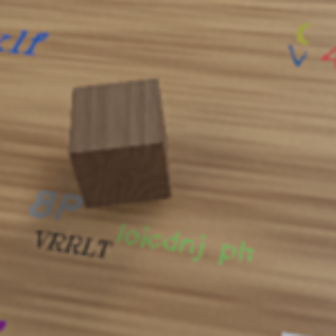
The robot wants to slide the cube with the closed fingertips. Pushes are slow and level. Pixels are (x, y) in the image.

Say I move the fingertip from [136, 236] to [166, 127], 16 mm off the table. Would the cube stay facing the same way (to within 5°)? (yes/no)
no
